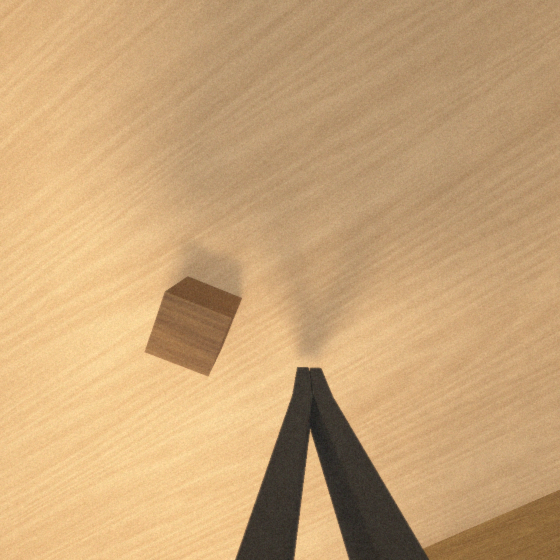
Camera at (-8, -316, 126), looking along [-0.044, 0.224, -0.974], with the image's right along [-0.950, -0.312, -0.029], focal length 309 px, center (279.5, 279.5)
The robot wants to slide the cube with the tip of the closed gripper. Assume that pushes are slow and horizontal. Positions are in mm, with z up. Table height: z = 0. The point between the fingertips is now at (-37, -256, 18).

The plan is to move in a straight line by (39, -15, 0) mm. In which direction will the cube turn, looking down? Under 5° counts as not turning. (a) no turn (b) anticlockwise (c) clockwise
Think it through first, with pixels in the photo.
The push goes from (308, 384) to (222, 320).
In the photo, it goes mostly left.
The center of mass is at (197, 322). Projected to the push's height, it's at (192, 328).
The push's line passes above the center of mass.
Pushing left, above the center of mass, turns it counterclockwise.
Answer: b
